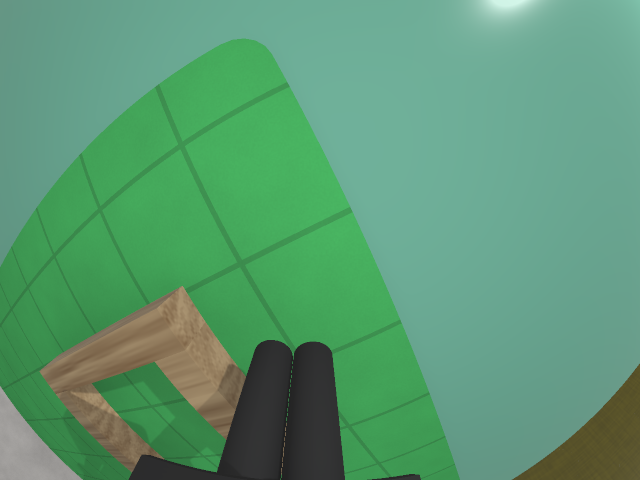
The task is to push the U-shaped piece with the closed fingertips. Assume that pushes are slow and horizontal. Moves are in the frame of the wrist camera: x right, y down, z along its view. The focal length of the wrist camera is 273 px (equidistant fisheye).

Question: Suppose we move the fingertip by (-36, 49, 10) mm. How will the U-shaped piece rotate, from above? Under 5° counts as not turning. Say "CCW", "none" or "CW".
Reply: CW

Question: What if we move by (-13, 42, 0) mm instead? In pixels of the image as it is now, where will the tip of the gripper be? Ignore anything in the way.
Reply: (264, 443)

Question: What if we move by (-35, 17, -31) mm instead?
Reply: (164, 435)

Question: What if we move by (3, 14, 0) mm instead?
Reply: (304, 391)

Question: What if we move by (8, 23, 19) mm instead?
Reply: (316, 384)
